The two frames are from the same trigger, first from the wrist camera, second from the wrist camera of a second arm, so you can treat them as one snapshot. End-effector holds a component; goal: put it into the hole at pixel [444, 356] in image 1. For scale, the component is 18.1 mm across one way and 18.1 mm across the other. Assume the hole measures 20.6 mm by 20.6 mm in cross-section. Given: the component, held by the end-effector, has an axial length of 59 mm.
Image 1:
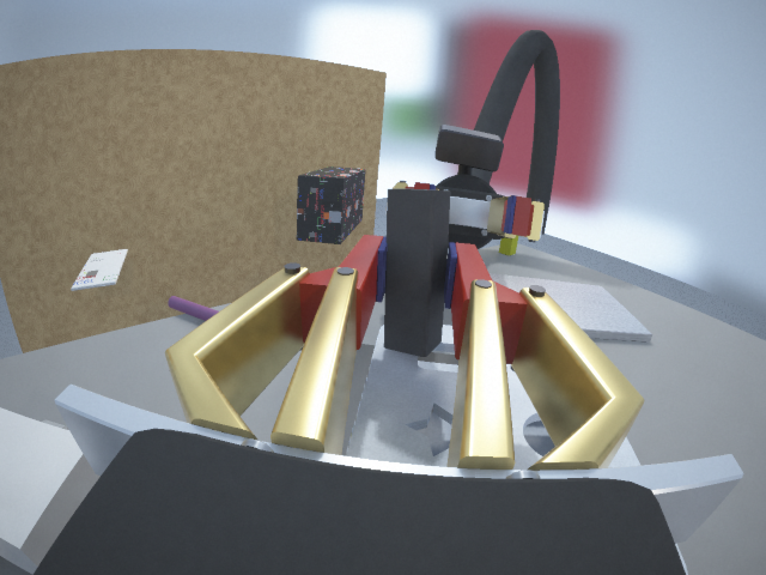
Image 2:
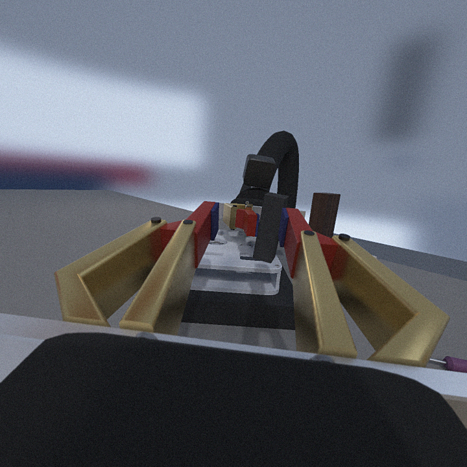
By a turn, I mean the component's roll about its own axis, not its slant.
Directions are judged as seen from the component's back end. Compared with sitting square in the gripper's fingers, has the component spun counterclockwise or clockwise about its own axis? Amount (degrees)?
22° clockwise

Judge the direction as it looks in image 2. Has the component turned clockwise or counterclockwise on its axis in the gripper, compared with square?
clockwise

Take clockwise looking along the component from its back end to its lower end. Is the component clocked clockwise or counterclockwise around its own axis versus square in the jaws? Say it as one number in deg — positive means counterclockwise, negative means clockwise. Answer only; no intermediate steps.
-22

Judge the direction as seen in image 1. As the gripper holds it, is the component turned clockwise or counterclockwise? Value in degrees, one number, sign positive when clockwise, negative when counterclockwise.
22
